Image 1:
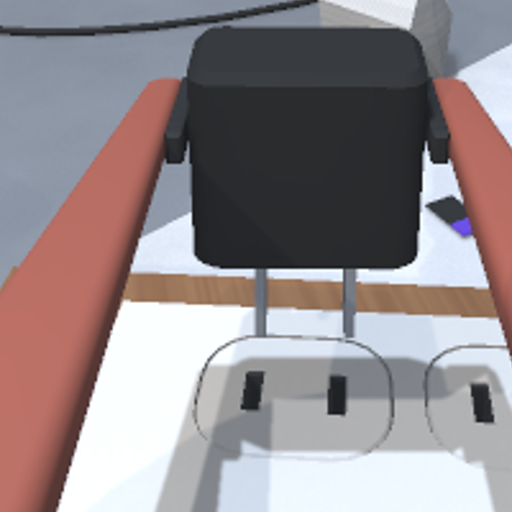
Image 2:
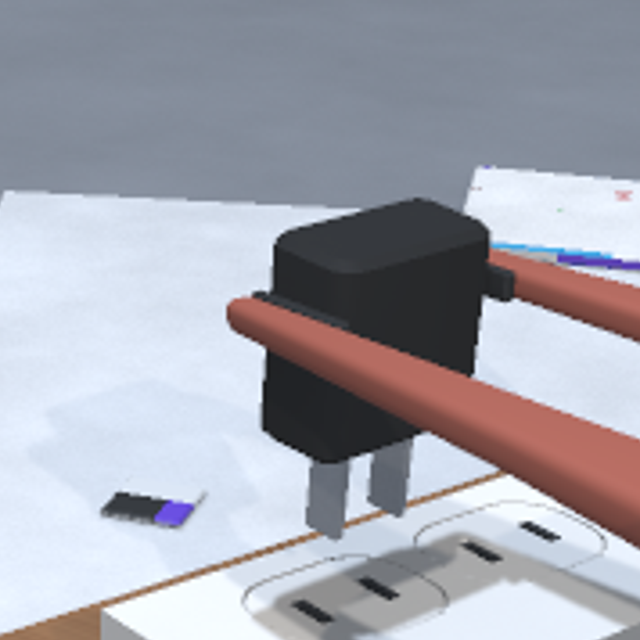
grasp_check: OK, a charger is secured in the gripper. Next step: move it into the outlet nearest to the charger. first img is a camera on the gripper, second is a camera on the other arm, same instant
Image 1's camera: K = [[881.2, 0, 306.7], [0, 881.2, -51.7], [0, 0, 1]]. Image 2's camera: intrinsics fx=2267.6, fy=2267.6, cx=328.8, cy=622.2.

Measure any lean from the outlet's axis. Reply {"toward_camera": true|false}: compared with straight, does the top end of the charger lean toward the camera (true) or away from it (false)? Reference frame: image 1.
{"toward_camera": true}
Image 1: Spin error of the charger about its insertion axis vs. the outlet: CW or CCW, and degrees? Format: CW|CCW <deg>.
CCW 4
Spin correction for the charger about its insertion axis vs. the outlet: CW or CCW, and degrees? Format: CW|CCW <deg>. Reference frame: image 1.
CW 4
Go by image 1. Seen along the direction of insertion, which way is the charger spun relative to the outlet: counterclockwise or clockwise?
It's spun counterclockwise.
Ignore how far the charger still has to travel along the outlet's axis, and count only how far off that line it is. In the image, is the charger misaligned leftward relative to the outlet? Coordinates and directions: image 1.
No
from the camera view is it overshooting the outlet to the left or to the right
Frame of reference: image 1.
to the right
